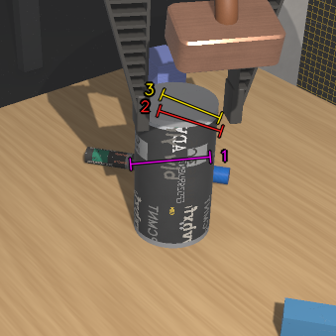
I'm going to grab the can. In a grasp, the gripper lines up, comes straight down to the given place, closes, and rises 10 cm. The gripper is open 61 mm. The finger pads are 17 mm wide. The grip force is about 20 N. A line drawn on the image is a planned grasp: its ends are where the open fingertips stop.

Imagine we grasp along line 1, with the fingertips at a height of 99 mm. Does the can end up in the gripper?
No
